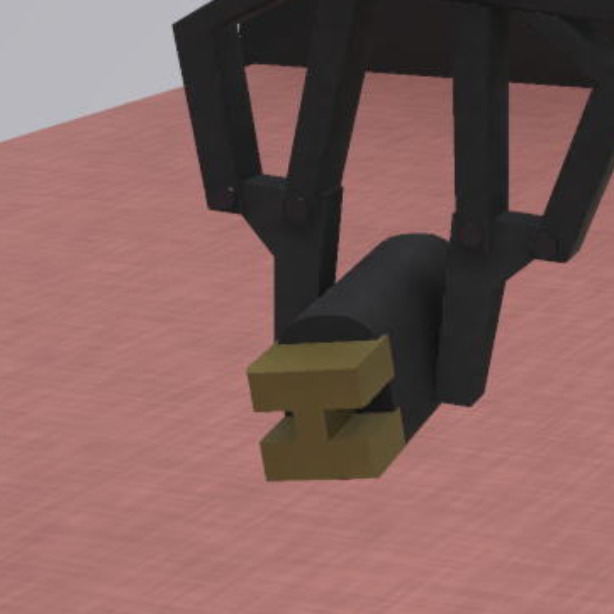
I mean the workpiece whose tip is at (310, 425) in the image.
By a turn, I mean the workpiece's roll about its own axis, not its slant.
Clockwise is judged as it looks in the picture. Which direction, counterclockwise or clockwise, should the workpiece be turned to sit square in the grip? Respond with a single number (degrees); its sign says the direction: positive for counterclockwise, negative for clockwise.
-12.7
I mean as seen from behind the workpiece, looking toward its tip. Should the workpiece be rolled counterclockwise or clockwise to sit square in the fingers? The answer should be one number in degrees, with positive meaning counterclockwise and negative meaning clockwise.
12.7
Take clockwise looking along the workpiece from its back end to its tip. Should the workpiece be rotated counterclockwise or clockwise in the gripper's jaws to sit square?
counterclockwise
